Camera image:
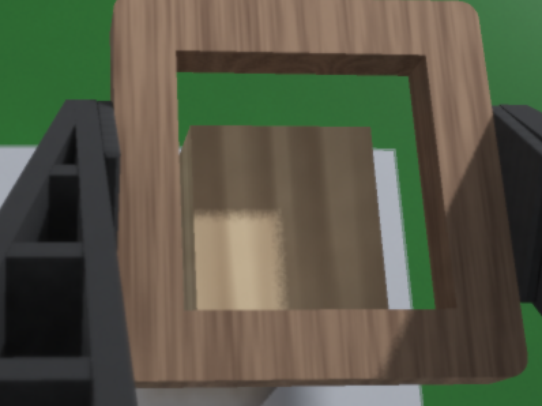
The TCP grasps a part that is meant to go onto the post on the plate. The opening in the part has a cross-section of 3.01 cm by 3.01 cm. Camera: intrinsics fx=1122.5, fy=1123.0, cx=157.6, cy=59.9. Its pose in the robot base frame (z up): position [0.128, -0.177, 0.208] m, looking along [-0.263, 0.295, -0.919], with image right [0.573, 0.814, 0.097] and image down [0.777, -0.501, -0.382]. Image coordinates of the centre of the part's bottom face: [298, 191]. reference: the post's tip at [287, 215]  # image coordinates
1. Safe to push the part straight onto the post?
Yes. It's lined up and straight, so guide it straight on.

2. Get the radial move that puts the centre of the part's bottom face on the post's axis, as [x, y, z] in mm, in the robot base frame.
[0.9, -0.6, 0.0]

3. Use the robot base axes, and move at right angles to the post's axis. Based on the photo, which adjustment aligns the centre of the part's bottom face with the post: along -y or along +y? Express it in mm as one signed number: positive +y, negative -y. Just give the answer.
-0.6

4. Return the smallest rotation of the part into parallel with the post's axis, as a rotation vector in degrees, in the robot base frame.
[0, 0, 0]

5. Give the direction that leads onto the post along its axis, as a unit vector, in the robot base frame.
[0.00, 0.00, -1.00]

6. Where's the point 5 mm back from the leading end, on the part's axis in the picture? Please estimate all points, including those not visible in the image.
[308, 179]

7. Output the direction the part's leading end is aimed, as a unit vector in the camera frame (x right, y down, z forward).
[-0.10, 0.38, 0.92]

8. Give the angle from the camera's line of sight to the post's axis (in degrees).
19

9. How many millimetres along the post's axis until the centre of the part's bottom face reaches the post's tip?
6.8 mm

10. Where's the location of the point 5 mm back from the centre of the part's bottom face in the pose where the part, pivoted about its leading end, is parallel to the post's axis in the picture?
[307, 179]

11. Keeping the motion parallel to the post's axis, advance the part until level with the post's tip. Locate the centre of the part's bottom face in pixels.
[287, 206]
